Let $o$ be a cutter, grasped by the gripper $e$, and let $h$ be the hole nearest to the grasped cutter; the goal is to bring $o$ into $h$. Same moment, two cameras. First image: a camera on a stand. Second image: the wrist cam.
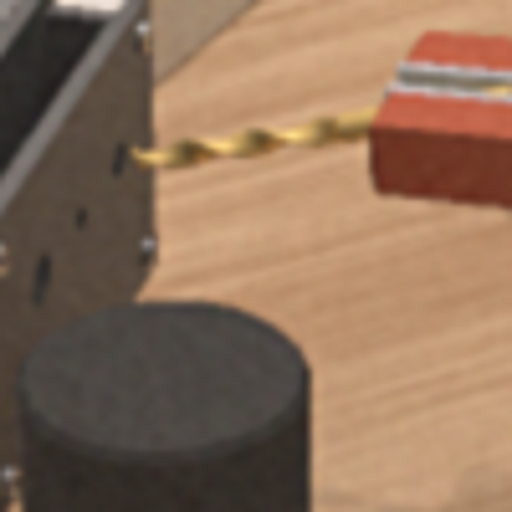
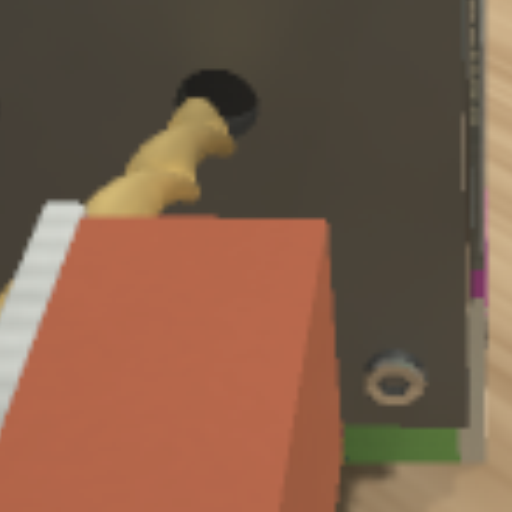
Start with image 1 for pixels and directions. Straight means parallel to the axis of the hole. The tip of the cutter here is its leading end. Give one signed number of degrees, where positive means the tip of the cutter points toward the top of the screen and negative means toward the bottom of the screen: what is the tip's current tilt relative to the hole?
-15
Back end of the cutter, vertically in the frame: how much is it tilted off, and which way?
15°, up
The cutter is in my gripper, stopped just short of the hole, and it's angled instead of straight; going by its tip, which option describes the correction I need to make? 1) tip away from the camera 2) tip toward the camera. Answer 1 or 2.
2
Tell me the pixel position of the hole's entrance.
[119, 159]
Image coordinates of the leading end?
[139, 160]
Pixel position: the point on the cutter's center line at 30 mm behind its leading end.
[318, 132]
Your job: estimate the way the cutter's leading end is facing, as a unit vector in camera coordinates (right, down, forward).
[-0.84, 0.09, 0.53]
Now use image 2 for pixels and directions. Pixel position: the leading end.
[209, 126]
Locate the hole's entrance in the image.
[216, 105]
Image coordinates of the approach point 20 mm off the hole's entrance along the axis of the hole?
[168, 283]
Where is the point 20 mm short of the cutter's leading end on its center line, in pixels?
[139, 207]
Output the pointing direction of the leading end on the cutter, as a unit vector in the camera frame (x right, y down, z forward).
[0.03, -0.21, 0.98]
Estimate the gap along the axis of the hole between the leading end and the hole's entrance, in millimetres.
3.3 mm
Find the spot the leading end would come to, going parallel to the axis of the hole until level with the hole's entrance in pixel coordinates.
[216, 100]
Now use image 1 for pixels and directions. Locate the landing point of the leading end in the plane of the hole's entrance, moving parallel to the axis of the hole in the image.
[119, 157]
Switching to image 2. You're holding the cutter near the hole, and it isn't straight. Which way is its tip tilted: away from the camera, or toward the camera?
away
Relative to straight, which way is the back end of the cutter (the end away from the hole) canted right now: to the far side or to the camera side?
Camera side
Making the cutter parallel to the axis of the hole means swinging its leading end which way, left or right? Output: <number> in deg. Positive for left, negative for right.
7
